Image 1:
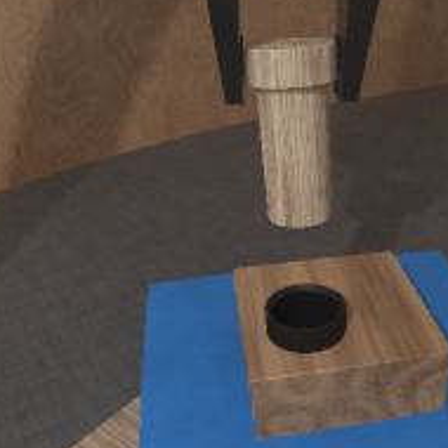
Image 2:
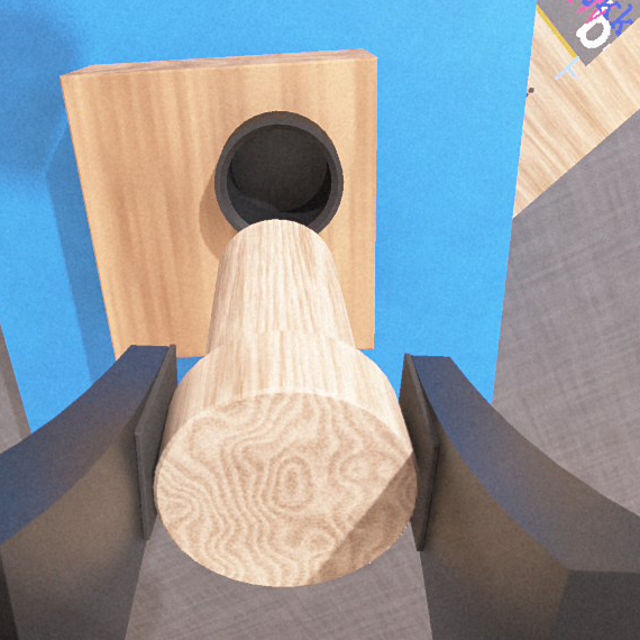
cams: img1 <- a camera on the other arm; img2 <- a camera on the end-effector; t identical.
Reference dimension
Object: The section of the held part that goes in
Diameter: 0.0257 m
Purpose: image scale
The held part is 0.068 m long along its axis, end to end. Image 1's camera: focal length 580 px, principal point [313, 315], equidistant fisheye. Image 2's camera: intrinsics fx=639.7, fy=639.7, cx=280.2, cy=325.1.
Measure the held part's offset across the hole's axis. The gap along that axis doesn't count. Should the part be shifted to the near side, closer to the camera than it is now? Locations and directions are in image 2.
Yes

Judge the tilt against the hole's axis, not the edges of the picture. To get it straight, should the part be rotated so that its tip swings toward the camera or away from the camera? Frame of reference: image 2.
Away from the camera

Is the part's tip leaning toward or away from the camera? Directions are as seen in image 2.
It's leaning toward the camera.

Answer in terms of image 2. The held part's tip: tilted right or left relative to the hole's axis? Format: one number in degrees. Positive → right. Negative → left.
-2

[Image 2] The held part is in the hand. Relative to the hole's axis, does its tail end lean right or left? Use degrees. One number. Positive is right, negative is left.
2

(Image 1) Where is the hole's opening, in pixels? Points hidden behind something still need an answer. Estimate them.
[305, 305]

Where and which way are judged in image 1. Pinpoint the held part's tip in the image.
[300, 213]

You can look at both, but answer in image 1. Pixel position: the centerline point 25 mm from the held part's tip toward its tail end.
[296, 153]

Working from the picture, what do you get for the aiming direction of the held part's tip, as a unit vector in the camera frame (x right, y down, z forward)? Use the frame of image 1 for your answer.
[0.05, 0.83, 0.56]

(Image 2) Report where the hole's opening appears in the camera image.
[279, 185]

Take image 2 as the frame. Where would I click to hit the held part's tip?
[276, 275]

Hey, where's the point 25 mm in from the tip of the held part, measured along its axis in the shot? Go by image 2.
[279, 332]

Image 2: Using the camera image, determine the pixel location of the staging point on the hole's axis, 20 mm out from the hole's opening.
[278, 207]

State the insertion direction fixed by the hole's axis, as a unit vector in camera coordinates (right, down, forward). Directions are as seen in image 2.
[0.00, -0.45, 0.89]

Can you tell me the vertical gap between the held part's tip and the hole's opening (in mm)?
37

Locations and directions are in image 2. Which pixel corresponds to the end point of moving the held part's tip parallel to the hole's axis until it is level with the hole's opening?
[277, 222]

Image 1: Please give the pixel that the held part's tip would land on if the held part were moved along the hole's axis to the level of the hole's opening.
[303, 292]
